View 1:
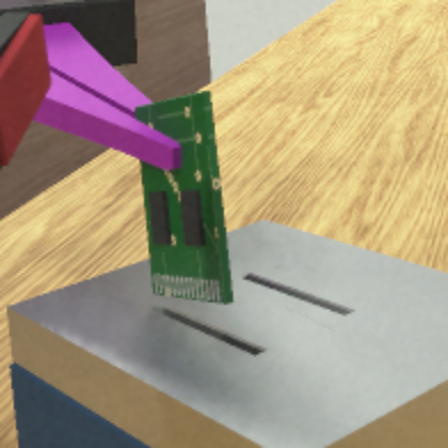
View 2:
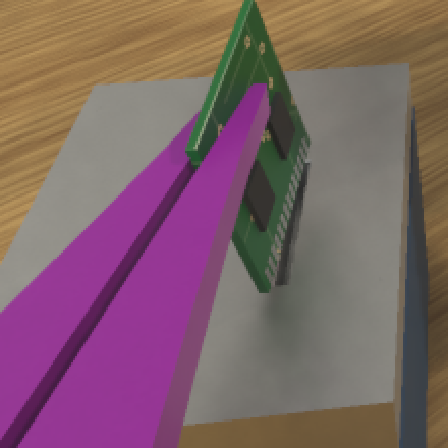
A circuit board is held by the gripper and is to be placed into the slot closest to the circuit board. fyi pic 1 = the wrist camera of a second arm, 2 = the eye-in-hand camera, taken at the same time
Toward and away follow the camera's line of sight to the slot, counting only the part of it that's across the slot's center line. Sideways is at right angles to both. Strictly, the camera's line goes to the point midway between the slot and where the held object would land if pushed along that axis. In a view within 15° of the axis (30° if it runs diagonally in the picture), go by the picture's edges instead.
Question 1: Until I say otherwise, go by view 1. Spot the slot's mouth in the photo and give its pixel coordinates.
(206, 328)
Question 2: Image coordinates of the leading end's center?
(191, 298)
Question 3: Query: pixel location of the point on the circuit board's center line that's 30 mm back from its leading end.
(174, 136)
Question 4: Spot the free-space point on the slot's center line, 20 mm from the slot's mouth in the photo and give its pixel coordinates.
(196, 222)
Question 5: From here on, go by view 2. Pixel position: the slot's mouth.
(293, 217)
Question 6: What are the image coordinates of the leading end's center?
(287, 213)
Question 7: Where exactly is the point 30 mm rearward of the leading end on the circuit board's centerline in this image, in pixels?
(235, 98)
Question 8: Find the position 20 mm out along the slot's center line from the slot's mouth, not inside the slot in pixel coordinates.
(279, 127)
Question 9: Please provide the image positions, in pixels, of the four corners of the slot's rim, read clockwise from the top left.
(297, 161), (309, 160), (287, 283), (274, 284)
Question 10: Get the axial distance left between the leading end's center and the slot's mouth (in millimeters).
4.7 mm
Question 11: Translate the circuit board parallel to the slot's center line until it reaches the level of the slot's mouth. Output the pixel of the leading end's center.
(290, 233)
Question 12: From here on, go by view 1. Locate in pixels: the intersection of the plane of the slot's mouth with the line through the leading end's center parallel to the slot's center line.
(193, 322)
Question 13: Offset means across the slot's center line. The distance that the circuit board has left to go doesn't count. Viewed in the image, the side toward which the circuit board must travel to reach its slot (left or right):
Right
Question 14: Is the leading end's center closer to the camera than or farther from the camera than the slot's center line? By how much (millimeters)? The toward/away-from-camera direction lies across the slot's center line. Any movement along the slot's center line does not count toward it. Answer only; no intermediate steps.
farther, 3.3 mm
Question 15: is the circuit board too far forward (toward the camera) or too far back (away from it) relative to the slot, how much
too far back, 3.3 mm
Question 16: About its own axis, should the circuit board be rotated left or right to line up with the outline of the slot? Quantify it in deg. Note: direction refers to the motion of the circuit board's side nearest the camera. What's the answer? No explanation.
right, 8°
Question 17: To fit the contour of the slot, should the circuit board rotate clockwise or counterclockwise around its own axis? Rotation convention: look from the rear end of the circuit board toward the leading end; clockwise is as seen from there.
counterclockwise
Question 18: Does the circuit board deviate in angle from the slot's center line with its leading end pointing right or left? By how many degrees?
right, 1°
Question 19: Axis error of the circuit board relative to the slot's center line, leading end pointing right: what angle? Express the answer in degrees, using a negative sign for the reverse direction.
1
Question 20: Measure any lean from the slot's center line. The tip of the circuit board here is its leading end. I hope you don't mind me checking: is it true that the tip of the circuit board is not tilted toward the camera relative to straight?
No
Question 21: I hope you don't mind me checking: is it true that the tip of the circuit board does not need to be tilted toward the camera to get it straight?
Yes
